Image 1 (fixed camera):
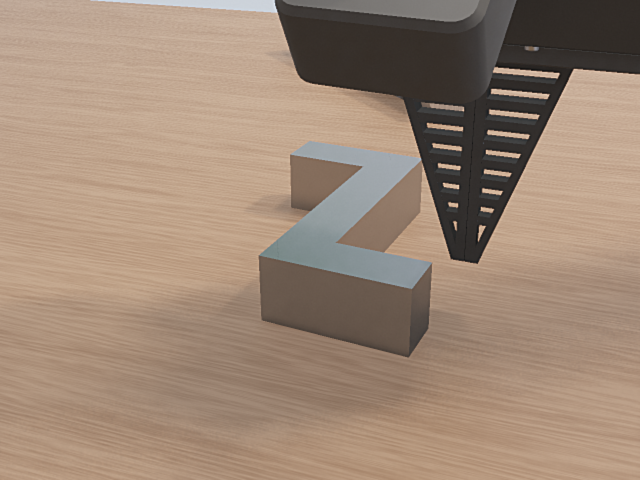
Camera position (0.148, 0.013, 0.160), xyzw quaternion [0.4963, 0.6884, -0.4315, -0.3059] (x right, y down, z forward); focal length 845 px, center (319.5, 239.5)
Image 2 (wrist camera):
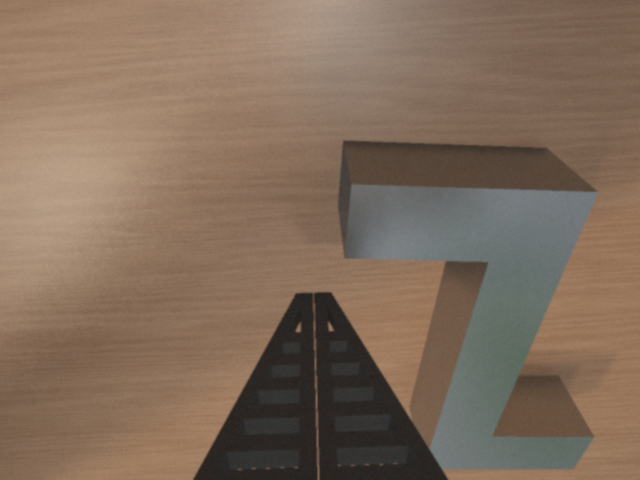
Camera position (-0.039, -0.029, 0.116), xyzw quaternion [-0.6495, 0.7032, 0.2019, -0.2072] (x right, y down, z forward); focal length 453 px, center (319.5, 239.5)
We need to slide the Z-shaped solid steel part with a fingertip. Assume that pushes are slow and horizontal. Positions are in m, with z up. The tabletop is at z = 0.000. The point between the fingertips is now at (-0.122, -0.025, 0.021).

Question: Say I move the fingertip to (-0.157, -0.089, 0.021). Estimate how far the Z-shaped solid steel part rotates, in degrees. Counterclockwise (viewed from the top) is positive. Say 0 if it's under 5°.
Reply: 0

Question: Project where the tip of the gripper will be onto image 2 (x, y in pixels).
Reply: (525, 366)

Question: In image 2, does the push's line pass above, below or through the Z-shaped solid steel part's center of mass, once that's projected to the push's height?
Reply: Through it

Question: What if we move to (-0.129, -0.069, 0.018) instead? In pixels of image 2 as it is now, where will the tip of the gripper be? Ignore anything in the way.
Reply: (468, 300)

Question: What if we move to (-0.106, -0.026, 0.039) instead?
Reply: (316, 298)
